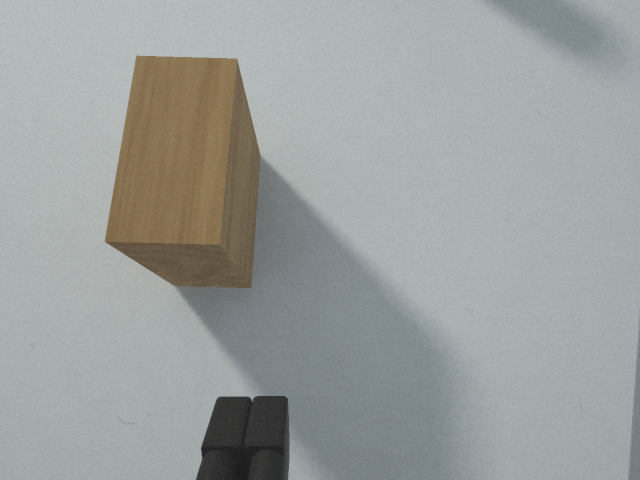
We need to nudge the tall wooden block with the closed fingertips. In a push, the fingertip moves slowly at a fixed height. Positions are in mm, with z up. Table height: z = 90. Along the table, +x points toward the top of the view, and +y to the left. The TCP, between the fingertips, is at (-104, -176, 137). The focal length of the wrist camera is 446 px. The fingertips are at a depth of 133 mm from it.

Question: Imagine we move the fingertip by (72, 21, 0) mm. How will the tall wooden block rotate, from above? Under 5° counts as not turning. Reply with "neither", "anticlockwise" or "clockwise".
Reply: neither
